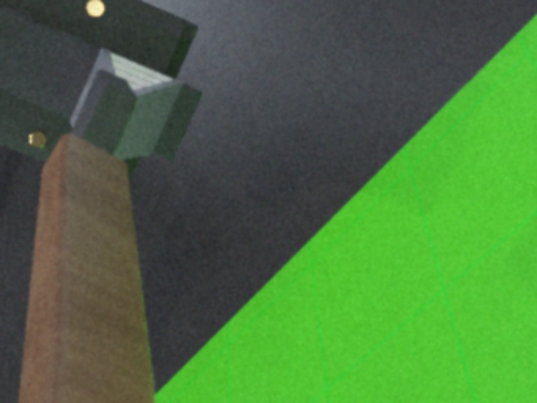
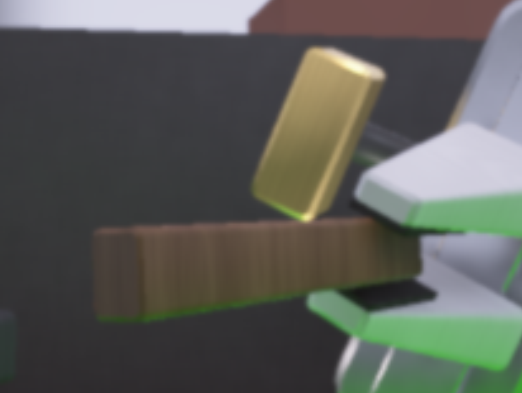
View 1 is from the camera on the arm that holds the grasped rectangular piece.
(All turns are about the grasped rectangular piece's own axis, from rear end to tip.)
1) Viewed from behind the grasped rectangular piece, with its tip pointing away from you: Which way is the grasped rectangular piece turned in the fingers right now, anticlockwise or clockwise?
clockwise
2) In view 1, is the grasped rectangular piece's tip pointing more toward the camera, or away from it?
away
